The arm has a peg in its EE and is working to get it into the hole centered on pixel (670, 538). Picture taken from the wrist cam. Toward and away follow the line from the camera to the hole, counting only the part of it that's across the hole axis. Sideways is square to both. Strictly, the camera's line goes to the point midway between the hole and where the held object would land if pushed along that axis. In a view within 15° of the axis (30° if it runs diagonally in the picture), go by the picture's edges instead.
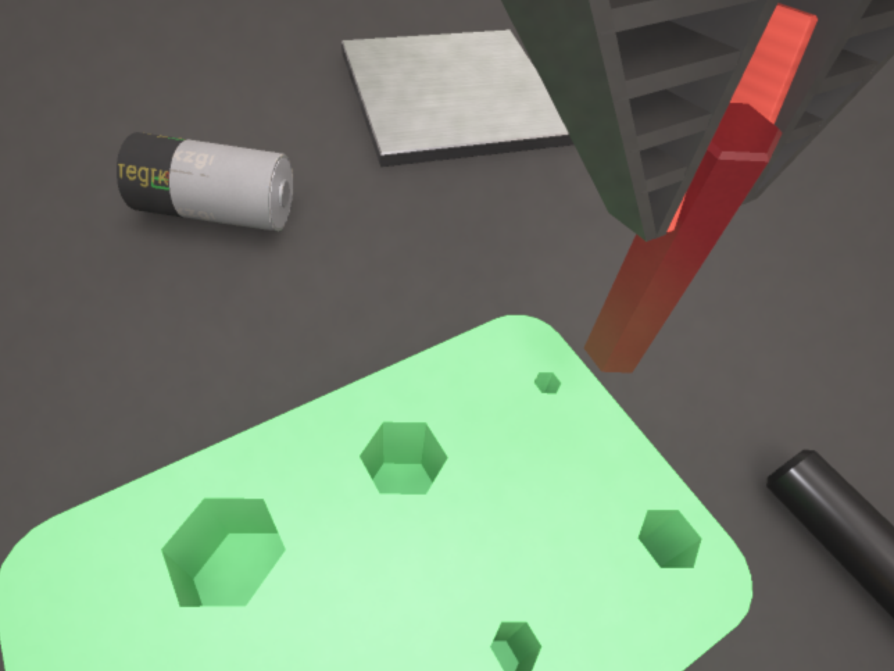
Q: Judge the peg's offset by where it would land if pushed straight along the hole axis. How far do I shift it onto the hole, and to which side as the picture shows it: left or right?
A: 32 mm to the right
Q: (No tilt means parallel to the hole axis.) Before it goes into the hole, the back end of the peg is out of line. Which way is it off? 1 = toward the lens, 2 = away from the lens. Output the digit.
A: 1
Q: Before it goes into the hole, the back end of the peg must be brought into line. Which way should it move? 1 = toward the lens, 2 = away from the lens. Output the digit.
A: 2
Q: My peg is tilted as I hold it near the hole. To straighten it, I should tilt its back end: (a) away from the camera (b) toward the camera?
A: a
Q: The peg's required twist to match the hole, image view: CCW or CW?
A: CCW
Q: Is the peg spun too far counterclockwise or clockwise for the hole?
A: Clockwise
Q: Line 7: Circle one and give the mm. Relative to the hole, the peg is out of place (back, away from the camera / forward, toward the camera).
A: Back, away from the camera, 10 mm
